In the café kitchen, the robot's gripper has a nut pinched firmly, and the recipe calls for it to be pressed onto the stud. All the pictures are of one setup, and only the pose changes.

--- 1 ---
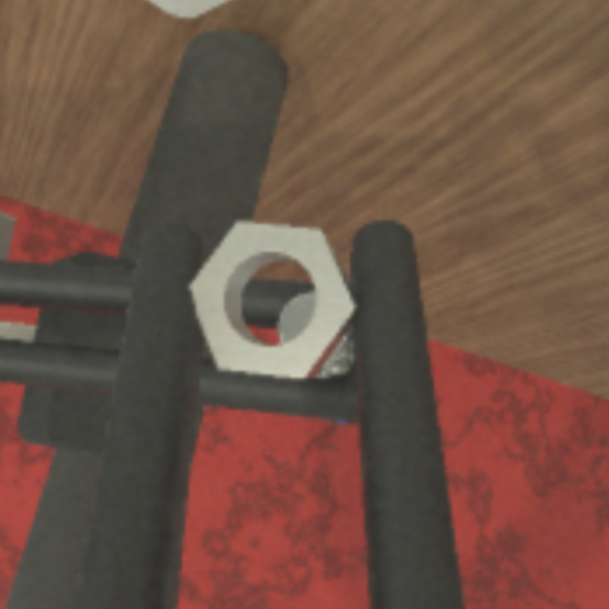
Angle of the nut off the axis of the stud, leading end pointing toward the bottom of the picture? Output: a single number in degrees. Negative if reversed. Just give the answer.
-6
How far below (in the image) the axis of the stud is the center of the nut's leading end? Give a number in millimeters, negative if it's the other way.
+0.5

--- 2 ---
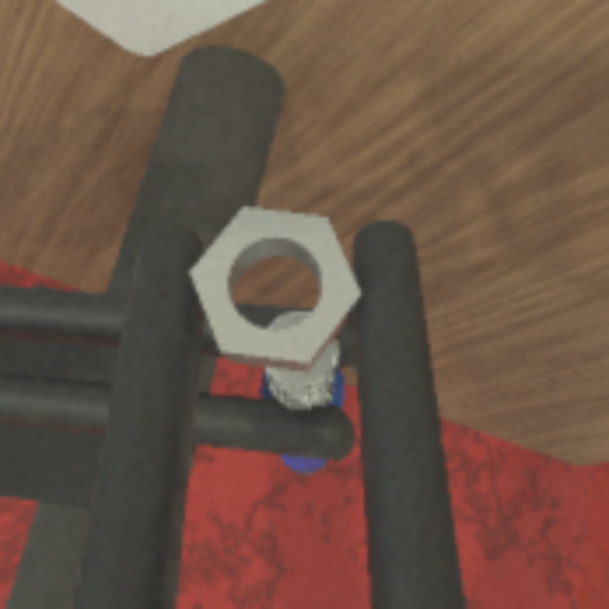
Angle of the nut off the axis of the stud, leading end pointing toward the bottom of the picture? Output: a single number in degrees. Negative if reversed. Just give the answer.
-2
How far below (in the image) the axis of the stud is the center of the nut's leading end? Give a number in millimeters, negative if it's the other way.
-3.5
